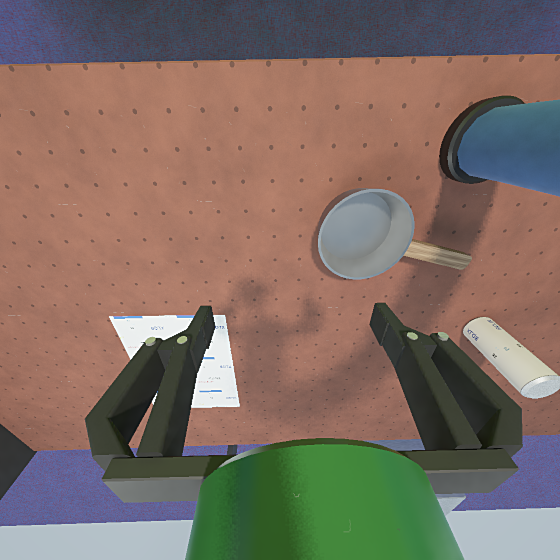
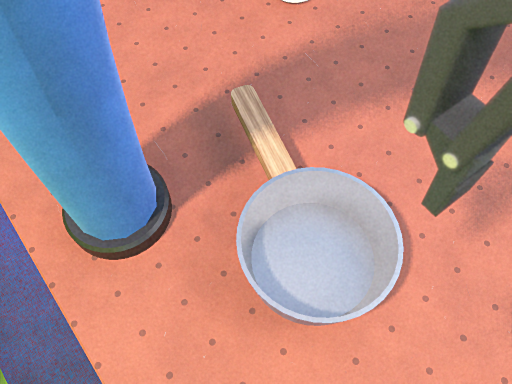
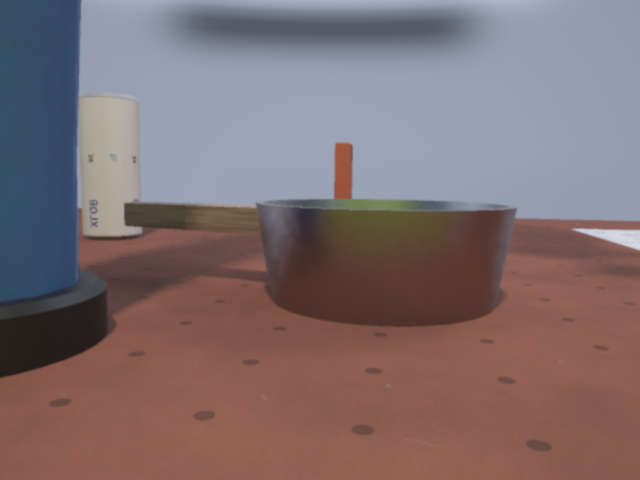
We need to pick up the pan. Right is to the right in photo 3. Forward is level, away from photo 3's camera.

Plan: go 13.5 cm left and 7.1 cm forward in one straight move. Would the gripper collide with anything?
No
